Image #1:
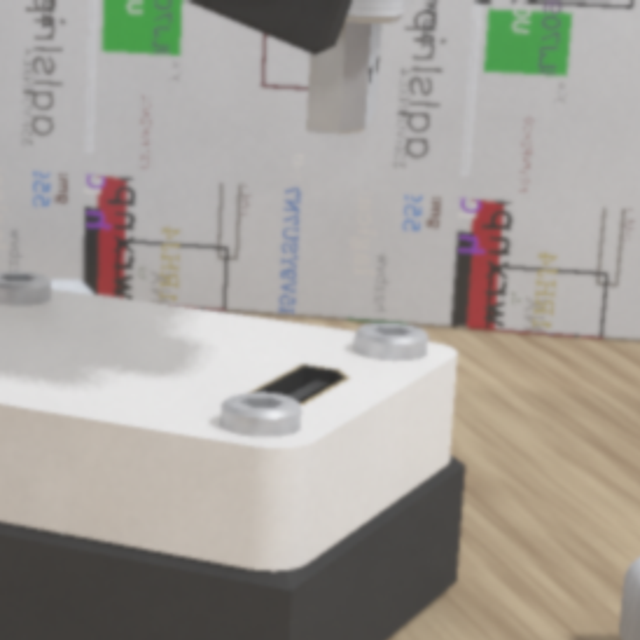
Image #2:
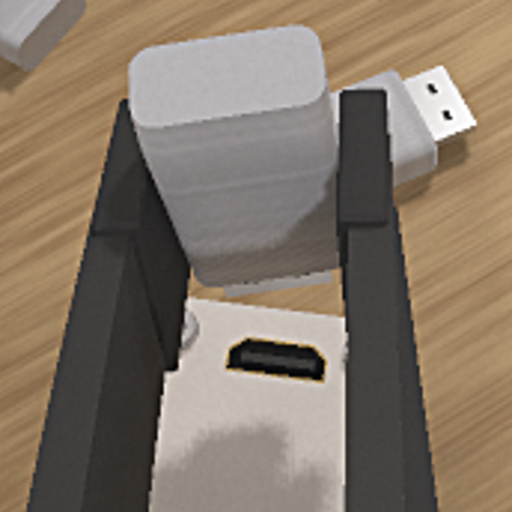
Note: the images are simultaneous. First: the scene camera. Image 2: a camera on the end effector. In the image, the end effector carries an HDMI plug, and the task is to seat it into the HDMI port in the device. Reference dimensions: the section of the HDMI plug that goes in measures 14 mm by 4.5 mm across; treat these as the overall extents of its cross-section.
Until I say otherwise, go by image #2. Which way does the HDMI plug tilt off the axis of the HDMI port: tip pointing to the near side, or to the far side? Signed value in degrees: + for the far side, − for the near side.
0
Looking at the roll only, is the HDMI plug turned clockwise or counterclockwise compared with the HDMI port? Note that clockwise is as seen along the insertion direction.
Counterclockwise
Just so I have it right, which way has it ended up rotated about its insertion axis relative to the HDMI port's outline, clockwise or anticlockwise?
Anticlockwise
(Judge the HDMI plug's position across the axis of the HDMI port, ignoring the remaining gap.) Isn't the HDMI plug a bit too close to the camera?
No
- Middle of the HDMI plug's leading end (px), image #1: (343, 121)
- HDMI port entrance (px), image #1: (297, 386)
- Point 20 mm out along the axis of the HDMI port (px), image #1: (310, 154)
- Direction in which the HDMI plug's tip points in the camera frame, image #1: [-0.02, 0.95, 0.33]
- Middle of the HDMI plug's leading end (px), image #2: (278, 274)
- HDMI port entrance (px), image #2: (277, 358)
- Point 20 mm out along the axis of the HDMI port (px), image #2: (260, 308)
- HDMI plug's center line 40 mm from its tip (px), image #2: (235, 115)
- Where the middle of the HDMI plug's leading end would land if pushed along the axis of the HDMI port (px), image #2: (295, 337)
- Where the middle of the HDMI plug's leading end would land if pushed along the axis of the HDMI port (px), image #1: (327, 398)
